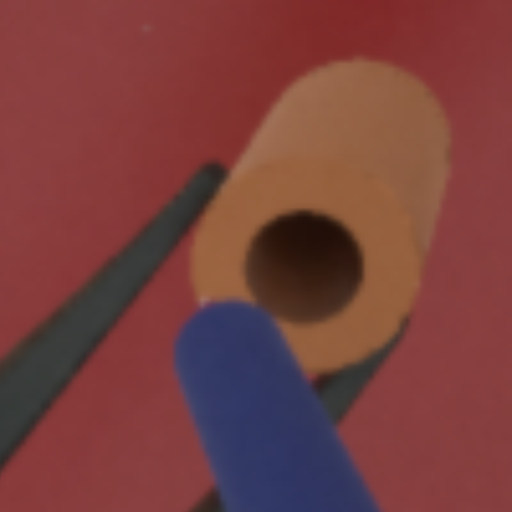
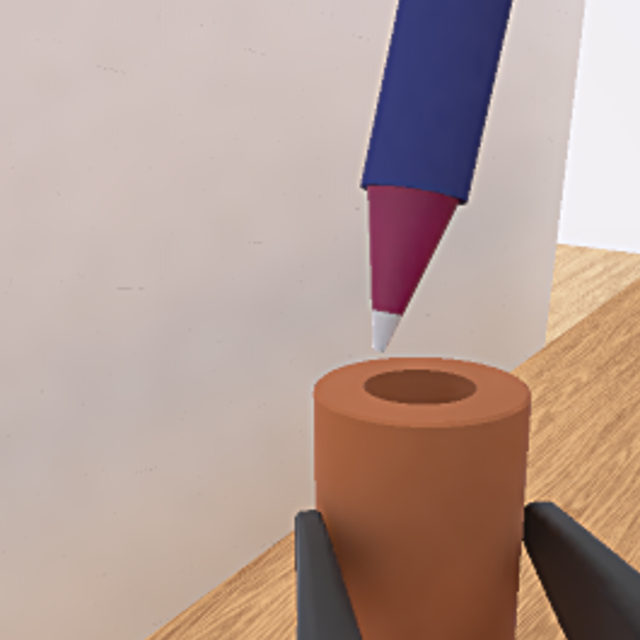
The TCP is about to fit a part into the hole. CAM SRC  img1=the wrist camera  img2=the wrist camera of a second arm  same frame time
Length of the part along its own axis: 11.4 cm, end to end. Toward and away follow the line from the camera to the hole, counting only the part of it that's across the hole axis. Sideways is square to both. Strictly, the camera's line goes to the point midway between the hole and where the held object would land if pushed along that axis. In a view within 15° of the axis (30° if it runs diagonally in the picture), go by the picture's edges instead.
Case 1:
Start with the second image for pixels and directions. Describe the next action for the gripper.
Swing the part's tail end 11° left and 14° closer to the camera, pivoting on its leading end. Move the part 4.3 mm right and 8.3 mm farther from the camera. Then slide it straight in.
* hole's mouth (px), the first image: (303, 268)
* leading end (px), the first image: (205, 303)
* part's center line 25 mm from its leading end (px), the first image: (242, 384)
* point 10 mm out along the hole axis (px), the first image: (290, 297)
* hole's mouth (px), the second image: (419, 386)
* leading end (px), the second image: (379, 351)
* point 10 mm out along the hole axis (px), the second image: (421, 300)
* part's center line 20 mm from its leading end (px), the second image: (421, 156)
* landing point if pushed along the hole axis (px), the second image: (378, 410)
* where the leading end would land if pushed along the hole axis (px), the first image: (216, 284)
